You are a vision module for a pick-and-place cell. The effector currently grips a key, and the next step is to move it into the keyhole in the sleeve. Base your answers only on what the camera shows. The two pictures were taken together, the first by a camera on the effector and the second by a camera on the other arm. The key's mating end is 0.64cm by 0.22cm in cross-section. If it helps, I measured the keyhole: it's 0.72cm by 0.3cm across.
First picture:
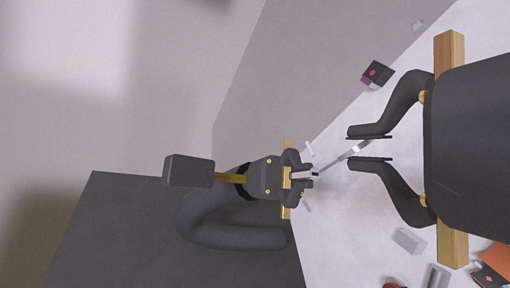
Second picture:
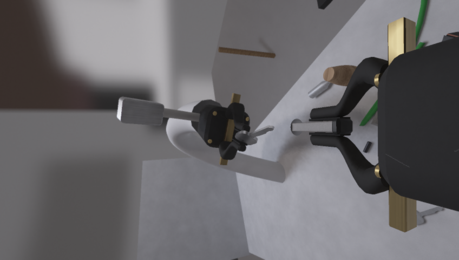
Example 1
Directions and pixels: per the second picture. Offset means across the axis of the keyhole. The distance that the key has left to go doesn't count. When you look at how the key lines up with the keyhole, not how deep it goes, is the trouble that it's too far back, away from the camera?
No
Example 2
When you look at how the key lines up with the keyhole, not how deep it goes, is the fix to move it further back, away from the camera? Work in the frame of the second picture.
Yes
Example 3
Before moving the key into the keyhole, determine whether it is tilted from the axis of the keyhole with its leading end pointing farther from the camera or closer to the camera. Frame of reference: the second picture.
Farther
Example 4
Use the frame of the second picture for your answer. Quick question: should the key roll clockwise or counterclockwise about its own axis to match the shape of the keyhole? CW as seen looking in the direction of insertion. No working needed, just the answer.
Clockwise
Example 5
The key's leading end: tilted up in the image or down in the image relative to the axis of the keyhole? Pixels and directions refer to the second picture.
Up
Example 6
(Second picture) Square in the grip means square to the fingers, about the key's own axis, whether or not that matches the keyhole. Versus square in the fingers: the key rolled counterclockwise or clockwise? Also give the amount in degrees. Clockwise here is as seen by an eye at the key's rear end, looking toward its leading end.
Hard to tell from this view: somewhere between 4° clockwise and 31° counterclockwise. I'd look again from closer, or from another side.
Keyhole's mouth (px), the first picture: (315,174)
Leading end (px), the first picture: (320,171)
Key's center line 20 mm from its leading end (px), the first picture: (335,161)
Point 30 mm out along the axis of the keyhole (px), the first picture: (341,171)
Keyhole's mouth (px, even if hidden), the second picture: (297,127)
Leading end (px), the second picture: (273,127)
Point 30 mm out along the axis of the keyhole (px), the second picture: (271,127)
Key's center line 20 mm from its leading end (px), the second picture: (258,133)
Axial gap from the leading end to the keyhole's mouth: 17 mm
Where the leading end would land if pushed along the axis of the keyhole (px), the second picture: (288,127)
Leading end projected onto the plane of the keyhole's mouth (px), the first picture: (307,173)
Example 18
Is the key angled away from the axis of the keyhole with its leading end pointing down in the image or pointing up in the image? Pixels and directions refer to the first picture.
Down
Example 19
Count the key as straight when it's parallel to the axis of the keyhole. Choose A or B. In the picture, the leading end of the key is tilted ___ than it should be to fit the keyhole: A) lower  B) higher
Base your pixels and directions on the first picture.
A
